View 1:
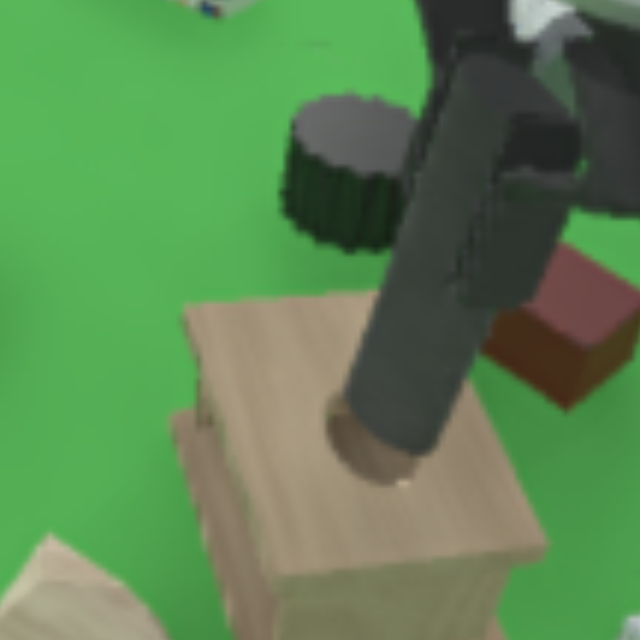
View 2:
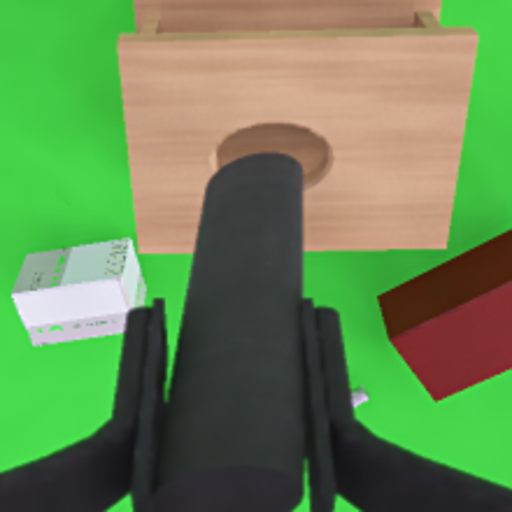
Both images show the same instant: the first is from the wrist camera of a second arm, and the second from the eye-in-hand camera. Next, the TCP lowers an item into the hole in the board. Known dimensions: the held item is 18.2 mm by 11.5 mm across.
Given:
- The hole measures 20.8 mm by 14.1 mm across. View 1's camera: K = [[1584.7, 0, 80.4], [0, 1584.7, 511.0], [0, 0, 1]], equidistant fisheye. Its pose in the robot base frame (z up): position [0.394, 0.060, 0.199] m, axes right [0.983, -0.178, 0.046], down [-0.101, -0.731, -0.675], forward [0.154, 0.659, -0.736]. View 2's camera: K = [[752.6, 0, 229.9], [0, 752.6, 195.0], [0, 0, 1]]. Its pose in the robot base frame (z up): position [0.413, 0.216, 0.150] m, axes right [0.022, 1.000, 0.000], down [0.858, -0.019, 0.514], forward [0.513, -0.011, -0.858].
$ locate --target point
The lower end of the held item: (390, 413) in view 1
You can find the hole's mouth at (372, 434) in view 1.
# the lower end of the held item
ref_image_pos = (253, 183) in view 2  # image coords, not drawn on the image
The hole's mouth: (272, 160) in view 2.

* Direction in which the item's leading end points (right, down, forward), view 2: [0.08, -0.57, 0.82]
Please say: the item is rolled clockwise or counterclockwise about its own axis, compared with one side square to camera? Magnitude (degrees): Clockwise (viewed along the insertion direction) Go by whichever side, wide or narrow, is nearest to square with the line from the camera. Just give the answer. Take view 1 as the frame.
Clockwise, 31°
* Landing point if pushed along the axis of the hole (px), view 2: (252, 162)
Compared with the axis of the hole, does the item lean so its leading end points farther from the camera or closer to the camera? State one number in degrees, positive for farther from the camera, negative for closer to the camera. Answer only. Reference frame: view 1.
2
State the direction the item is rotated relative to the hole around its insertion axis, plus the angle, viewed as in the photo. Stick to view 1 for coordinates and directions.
counterclockwise, 26°
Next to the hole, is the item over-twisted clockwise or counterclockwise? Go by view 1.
counterclockwise
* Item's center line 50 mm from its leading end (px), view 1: (491, 159)
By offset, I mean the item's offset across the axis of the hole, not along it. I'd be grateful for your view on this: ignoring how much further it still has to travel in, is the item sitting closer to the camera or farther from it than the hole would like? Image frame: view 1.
closer
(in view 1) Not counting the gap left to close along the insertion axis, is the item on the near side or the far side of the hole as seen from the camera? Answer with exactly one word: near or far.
near
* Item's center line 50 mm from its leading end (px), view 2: (231, 419)
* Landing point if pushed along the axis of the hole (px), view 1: (381, 450)
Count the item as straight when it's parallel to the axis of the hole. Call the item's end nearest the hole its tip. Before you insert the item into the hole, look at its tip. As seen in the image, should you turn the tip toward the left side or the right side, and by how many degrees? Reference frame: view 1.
The right side, 6 degrees
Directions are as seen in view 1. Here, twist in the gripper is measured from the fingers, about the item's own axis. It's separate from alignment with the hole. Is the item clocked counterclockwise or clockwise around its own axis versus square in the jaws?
Counterclockwise
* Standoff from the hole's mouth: 8.0 mm
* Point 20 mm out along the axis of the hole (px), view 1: (396, 339)
